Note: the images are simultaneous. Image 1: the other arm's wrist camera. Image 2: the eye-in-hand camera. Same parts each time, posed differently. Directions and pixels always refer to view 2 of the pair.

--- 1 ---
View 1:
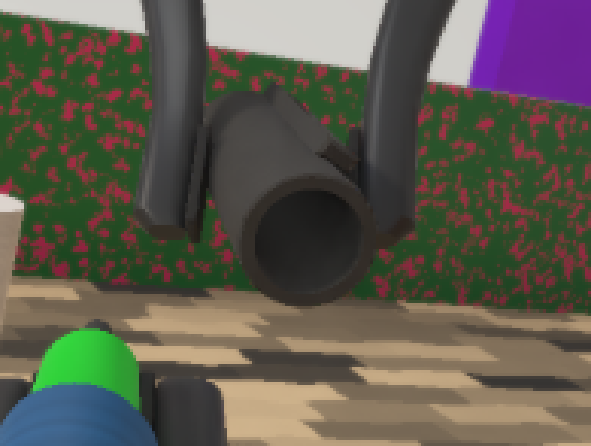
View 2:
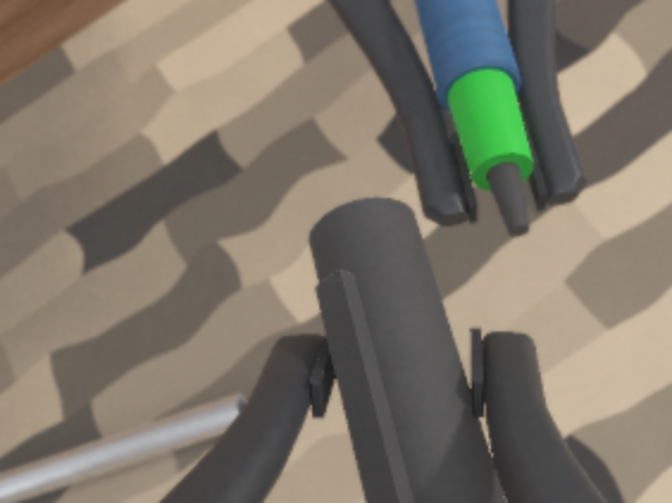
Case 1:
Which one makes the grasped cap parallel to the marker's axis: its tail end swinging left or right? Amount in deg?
left, 5°
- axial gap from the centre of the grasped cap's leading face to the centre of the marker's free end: 0.7 mm

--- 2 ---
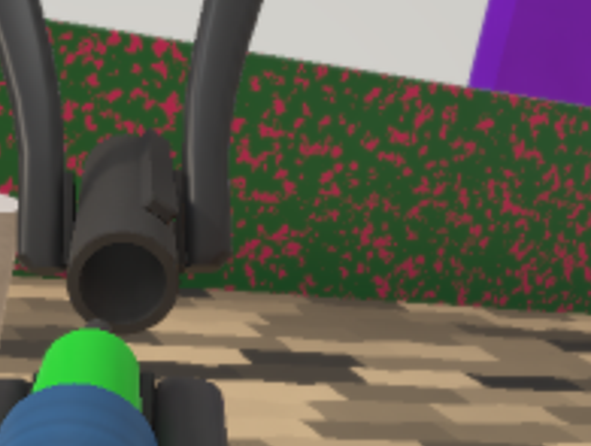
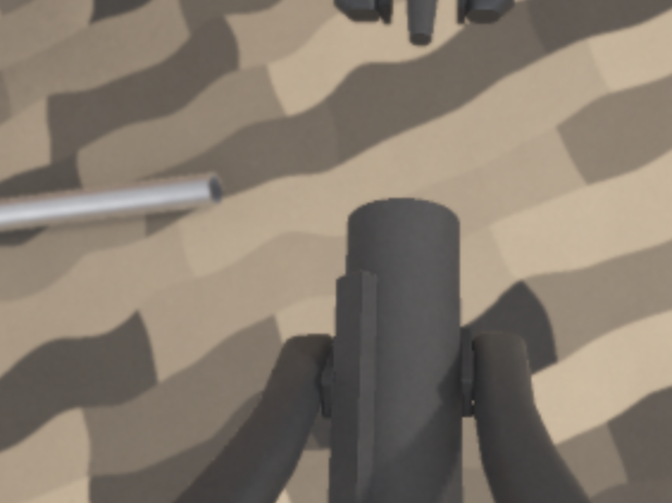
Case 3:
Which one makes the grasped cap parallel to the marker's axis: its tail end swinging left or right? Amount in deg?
left, 2°
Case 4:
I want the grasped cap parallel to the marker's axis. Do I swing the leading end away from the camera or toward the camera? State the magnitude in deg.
toward, 2°
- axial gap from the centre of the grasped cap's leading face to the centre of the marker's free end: 25.2 mm

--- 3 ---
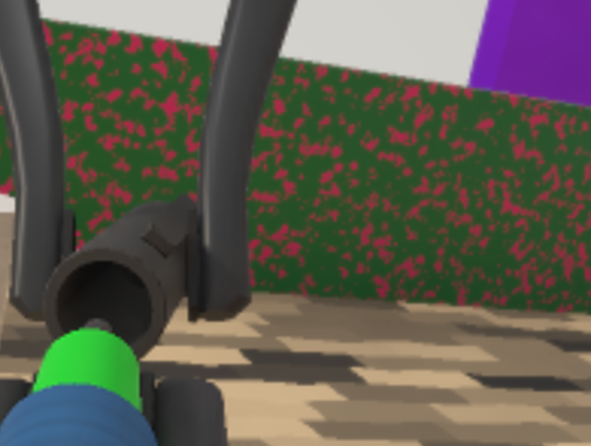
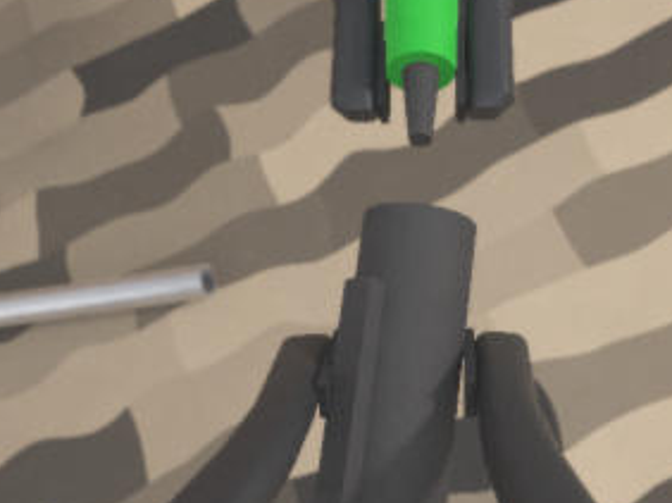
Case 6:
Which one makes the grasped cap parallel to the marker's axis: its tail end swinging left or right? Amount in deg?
right, 6°
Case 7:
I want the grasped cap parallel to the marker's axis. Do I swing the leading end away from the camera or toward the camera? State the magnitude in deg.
away, 10°
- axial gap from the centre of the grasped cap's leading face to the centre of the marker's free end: 11.1 mm

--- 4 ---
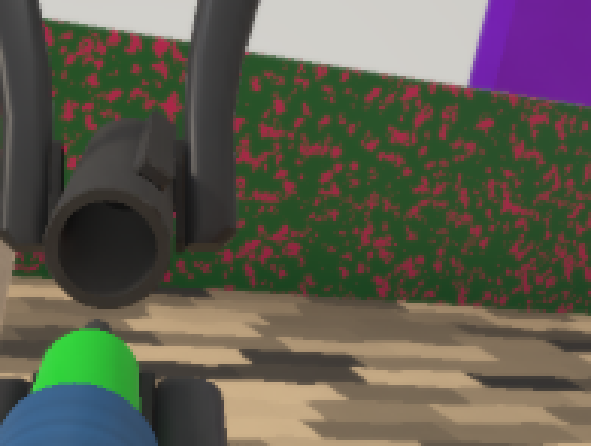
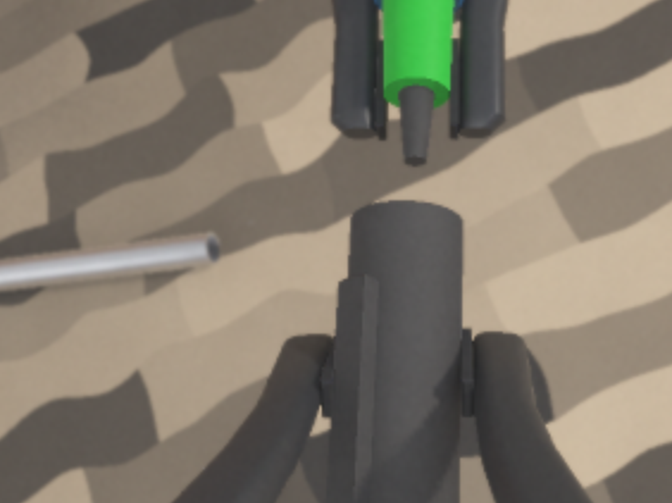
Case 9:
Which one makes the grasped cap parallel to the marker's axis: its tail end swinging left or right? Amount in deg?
right, 1°
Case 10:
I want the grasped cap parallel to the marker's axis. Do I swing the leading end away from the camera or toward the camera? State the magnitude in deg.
away, 2°
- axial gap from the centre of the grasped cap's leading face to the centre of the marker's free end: 11.1 mm

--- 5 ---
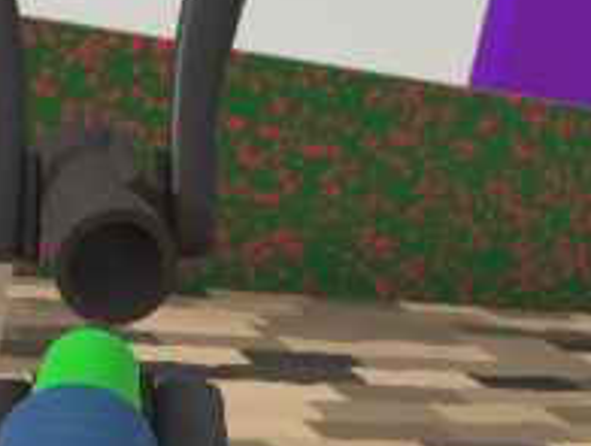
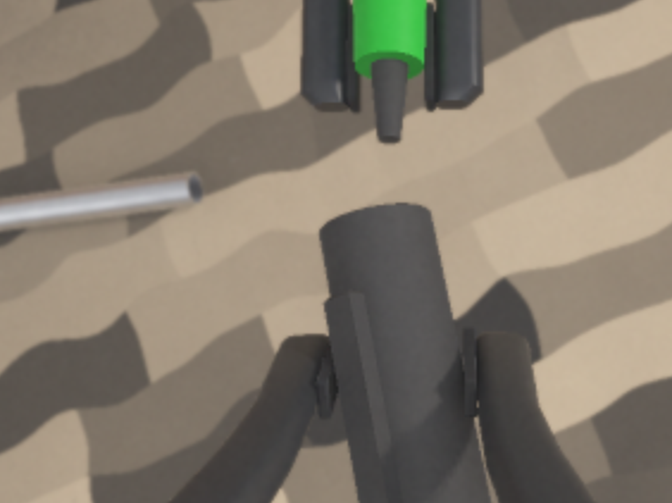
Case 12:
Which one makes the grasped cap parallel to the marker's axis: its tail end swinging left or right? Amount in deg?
left, 11°
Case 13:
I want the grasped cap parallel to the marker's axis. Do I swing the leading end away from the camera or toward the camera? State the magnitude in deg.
toward, 1°
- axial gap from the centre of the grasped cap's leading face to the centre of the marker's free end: 12.3 mm

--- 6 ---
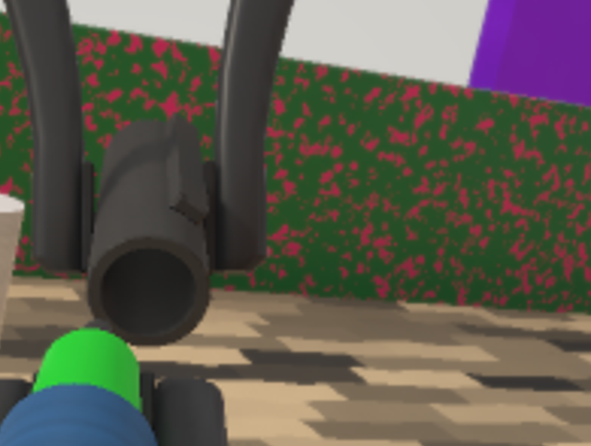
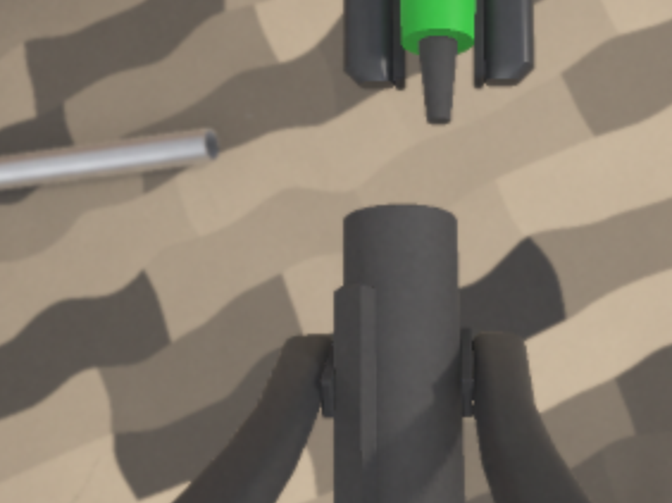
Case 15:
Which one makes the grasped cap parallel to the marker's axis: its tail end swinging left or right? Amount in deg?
left, 1°
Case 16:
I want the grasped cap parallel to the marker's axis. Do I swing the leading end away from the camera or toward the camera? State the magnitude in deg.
toward, 4°
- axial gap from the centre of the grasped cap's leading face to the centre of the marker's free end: 12.9 mm
